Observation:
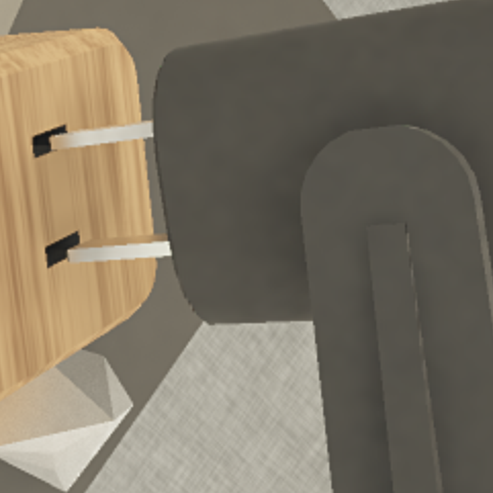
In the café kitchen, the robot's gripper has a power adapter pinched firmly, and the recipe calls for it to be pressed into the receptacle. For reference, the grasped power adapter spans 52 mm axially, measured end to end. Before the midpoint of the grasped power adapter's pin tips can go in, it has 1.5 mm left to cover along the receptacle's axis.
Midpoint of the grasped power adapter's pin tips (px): (67, 196)
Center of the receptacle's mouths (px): (56, 195)
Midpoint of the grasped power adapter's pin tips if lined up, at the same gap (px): (68, 195)
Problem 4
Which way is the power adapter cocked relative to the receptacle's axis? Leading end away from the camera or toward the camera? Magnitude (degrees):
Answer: Toward, 8°
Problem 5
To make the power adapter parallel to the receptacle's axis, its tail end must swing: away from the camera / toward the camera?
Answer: Toward
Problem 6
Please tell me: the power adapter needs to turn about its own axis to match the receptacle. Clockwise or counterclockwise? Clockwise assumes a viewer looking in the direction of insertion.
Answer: Counterclockwise
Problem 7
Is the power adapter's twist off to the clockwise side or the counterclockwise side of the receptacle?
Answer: clockwise
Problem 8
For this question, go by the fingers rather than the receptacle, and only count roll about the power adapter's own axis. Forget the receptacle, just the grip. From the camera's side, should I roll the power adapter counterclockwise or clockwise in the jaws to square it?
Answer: clockwise
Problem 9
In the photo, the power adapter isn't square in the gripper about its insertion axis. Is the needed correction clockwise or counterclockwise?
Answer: Clockwise
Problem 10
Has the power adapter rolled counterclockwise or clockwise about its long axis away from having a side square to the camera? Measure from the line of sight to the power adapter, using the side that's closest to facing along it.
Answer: Counterclockwise
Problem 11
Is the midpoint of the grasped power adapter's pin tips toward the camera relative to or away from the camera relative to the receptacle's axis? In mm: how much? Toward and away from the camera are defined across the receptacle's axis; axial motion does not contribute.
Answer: Toward, 0.1 mm
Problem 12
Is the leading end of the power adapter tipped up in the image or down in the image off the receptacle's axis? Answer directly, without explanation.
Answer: Down
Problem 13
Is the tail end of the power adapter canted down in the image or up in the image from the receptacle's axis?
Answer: Up
